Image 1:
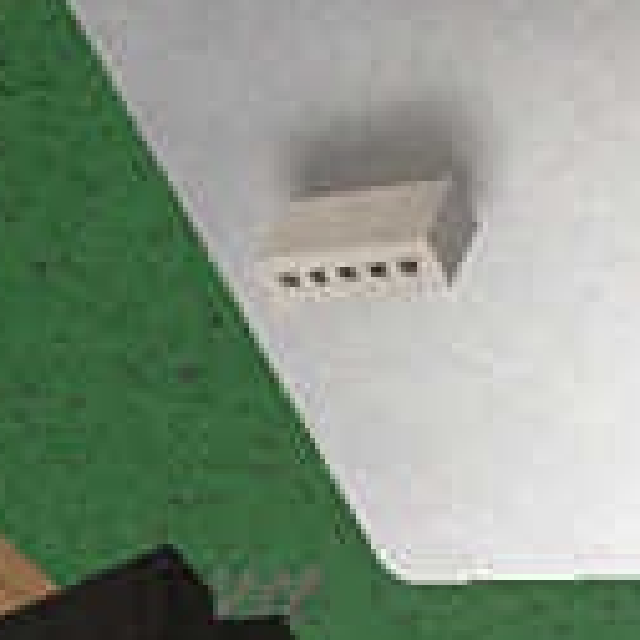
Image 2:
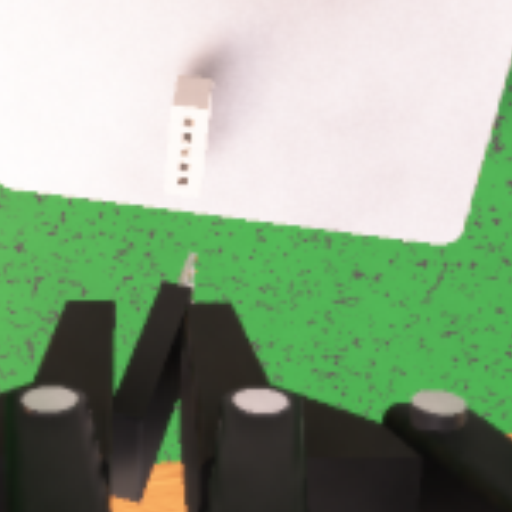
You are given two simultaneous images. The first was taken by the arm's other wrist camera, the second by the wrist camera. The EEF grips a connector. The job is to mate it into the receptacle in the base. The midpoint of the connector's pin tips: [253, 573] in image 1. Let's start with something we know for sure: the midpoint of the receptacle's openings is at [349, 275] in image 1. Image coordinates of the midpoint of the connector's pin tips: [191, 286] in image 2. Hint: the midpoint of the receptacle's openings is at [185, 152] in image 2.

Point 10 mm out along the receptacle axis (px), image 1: [302, 363]
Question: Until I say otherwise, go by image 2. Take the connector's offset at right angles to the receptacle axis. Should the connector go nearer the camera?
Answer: No
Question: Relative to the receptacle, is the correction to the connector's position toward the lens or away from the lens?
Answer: Away from the lens
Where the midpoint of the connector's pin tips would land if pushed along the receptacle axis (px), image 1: [383, 311]
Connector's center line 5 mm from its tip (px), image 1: [218, 621]
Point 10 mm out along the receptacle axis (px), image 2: [176, 198]
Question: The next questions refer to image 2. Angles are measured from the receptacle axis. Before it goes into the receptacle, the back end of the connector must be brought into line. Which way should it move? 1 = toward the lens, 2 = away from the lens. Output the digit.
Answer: 1
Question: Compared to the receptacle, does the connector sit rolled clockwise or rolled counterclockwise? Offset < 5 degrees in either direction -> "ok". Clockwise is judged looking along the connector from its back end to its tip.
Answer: ok
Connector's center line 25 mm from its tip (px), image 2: [125, 456]
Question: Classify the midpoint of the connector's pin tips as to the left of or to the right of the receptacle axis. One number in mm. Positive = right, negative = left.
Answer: 3.6
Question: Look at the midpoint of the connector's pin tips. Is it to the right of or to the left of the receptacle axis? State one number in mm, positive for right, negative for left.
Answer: 3.6
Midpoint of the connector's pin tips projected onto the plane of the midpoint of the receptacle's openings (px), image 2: [213, 148]
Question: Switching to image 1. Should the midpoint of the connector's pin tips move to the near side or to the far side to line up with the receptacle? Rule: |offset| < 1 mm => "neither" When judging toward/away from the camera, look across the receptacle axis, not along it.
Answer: Near side
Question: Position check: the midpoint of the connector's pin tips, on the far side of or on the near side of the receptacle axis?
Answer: Far side
